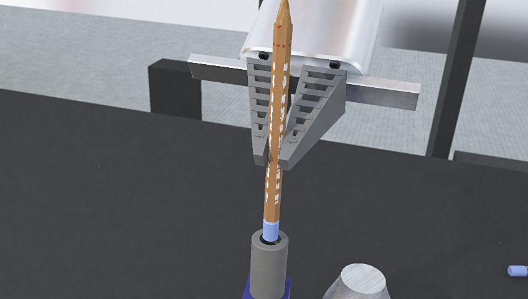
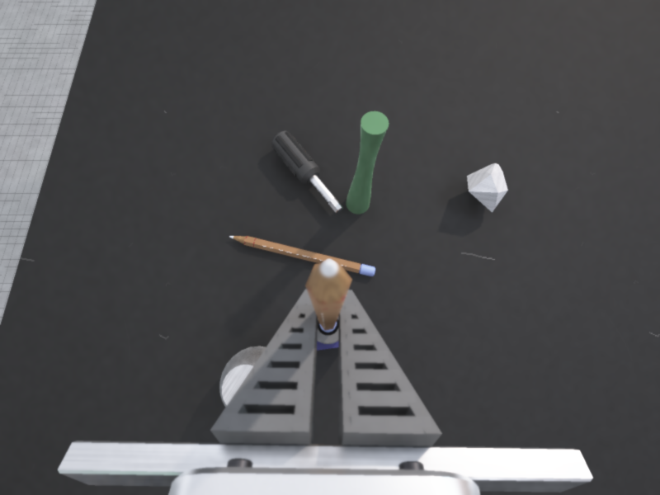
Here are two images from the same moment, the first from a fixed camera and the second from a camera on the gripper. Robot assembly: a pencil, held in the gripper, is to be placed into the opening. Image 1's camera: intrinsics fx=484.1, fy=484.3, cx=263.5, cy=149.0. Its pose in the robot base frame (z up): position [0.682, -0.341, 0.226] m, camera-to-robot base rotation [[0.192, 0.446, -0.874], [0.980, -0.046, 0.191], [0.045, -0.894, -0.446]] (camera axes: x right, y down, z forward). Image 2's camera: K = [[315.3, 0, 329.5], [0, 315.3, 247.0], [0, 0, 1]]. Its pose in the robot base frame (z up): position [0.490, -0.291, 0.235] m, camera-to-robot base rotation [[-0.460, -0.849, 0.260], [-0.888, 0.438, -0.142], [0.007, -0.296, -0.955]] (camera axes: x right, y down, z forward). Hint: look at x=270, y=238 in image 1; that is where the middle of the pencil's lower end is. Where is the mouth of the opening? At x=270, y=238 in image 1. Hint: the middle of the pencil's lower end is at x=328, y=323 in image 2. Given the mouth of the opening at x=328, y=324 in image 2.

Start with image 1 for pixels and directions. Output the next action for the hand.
It's lined up and straight, so slide it straight in.
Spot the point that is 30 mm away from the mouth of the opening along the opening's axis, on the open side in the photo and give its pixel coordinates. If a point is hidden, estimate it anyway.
x=273, y=184
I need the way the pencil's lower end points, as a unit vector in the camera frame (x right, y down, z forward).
[-0.04, 0.89, 0.45]
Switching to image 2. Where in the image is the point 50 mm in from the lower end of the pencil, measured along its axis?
x=328, y=313
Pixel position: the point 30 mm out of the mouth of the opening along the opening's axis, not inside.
x=328, y=318
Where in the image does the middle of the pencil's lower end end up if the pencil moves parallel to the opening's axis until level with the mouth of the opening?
x=328, y=323
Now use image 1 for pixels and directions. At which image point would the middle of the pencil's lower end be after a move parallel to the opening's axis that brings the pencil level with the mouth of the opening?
x=270, y=238
